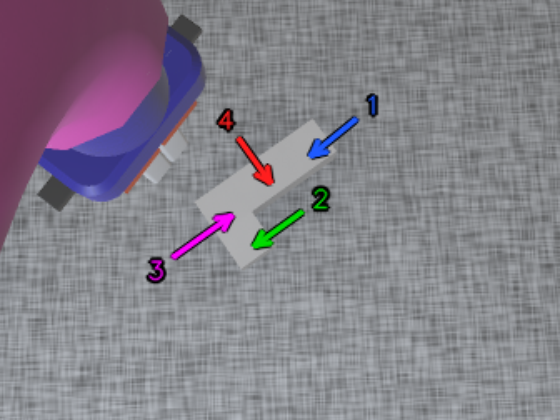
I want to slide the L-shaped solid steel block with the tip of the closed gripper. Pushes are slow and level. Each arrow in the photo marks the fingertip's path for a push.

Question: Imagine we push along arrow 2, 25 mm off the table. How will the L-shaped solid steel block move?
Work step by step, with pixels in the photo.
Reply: The push goes from (301, 212) to (255, 245).
In the photo, it goes mostly left.
The center of mass is at (262, 193).
The push's line passes below the center of mass.
Pushing left, below the center of mass, turns it clockwise.
Answer: It slides, and turns clockwise by about 20° (seen from above).
